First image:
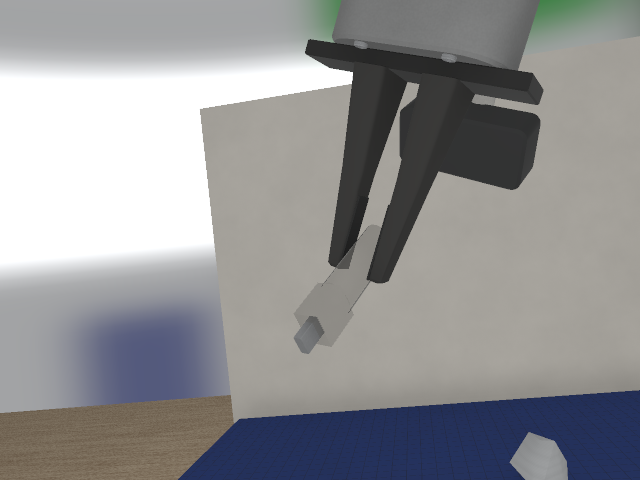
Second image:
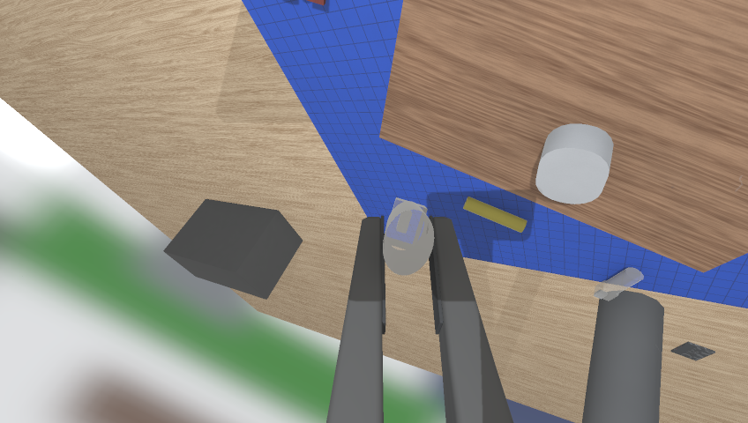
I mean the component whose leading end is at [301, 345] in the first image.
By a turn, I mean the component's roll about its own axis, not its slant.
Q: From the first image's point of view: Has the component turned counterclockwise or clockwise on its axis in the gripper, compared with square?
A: counterclockwise
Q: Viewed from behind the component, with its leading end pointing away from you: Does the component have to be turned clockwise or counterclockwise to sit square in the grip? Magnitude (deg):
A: 17° counterclockwise
